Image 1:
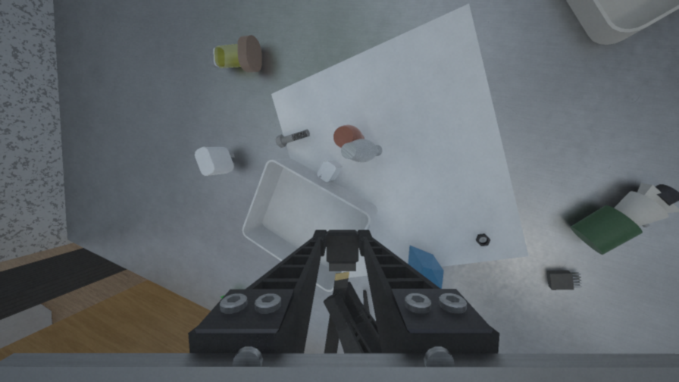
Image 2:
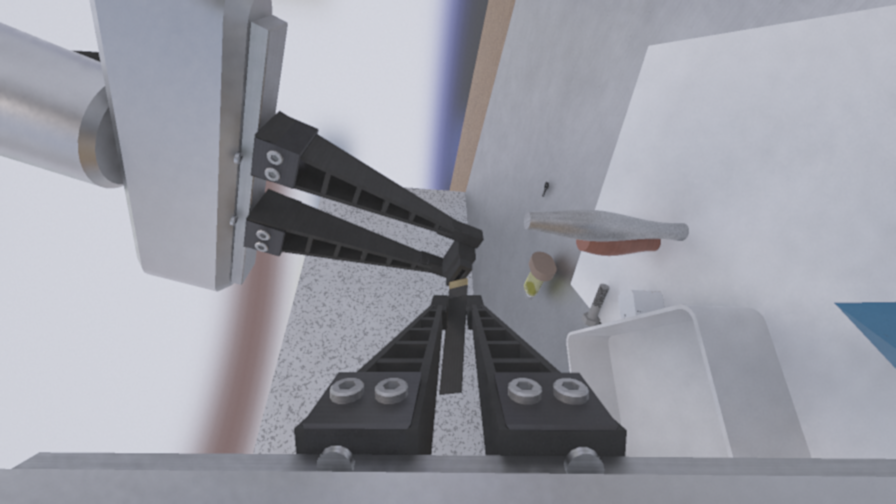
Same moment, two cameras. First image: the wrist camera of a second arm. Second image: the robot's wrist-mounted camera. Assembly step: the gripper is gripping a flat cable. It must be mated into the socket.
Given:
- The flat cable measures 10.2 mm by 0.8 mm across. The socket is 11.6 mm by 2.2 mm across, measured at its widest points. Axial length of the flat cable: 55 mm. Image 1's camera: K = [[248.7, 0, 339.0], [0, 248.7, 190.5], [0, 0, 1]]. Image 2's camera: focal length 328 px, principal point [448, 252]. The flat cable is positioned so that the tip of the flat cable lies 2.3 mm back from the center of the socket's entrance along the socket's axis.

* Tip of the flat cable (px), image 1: [342, 272]
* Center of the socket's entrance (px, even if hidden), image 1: [342, 268]
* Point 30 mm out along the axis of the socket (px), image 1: [342, 315]
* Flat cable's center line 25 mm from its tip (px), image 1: [336, 311]
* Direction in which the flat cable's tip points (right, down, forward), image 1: [0.14, -0.99, -0.08]
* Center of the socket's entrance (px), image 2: [458, 277]
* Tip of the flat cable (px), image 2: [458, 280]
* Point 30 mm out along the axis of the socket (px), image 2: [459, 326]
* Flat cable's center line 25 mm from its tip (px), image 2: [455, 325]
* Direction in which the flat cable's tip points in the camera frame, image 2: [0.08, -0.75, 0.66]
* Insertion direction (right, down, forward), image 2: [0.01, -0.66, 0.75]
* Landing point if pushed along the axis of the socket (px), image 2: [458, 277]
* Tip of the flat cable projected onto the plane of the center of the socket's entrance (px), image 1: [342, 269]

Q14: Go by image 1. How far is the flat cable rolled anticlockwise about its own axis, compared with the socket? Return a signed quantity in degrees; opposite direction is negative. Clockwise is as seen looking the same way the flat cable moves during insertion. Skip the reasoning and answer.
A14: -36

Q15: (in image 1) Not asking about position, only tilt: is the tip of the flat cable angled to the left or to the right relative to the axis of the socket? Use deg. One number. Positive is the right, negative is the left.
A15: 9

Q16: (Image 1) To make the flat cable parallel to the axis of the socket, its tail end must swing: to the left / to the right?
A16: Right

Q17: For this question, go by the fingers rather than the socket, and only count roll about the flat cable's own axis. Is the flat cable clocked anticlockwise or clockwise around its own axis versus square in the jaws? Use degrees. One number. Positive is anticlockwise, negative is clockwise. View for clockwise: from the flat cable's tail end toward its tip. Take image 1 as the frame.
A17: 27
